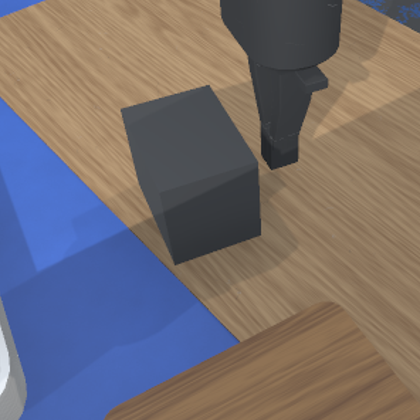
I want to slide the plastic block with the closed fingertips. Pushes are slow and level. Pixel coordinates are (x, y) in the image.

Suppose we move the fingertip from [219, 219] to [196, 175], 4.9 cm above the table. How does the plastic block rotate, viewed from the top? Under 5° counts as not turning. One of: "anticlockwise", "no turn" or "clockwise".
no turn
